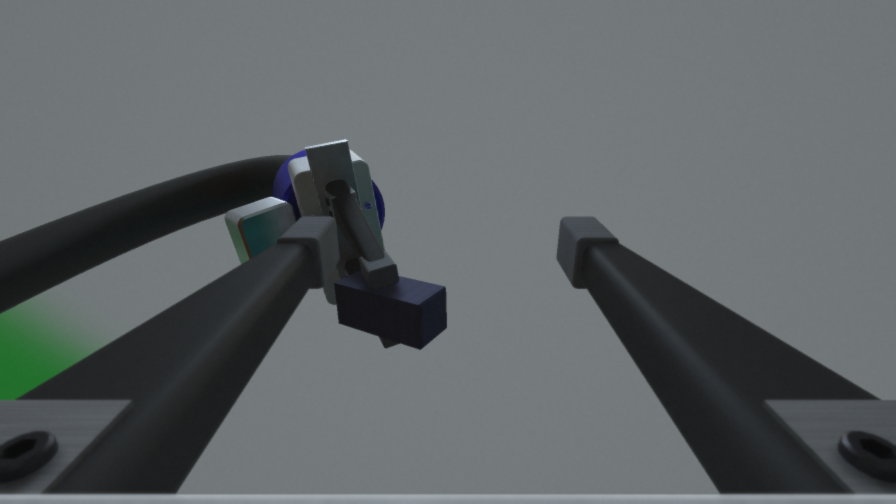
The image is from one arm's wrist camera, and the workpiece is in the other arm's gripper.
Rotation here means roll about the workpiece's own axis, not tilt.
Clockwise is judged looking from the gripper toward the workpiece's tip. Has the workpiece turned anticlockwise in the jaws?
Yes
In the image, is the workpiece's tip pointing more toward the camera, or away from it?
Toward
